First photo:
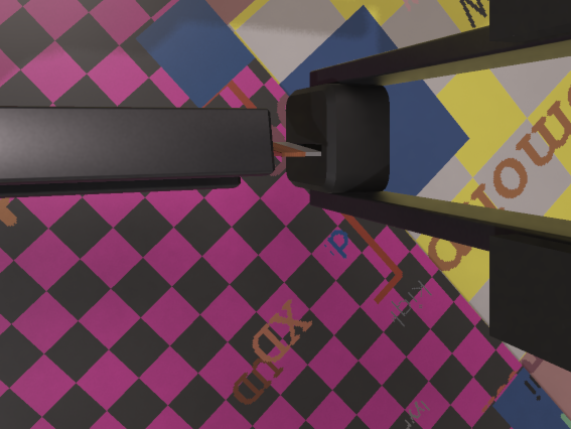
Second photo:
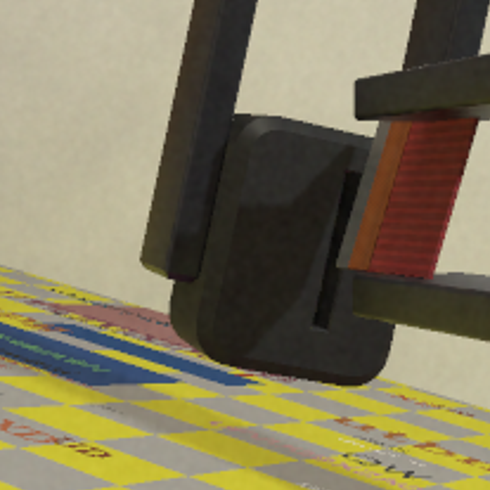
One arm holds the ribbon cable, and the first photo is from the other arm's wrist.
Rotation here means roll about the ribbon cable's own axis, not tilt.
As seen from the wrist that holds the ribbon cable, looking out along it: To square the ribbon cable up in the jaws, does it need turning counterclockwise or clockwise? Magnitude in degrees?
18° counterclockwise
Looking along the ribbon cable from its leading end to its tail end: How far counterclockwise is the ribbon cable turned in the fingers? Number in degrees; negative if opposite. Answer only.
+18
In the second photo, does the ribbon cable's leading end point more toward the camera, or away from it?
Away
